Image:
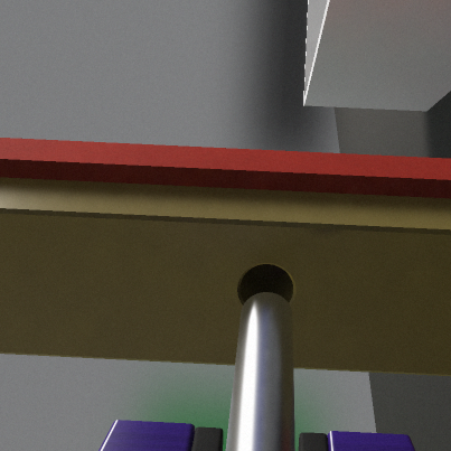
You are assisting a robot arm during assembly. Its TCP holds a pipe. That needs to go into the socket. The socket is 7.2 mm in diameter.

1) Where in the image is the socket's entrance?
(266, 290)
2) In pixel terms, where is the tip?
(266, 316)
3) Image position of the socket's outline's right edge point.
(293, 291)
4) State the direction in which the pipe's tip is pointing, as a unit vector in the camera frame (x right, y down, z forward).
[0.03, -0.26, 0.96]
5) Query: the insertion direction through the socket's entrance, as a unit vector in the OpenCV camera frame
[0.03, -0.26, 0.96]
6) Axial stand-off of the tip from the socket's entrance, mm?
7.7 mm
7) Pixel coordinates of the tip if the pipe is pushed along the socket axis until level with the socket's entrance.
(267, 291)
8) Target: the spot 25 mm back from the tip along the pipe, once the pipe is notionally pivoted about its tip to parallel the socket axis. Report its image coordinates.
(261, 426)
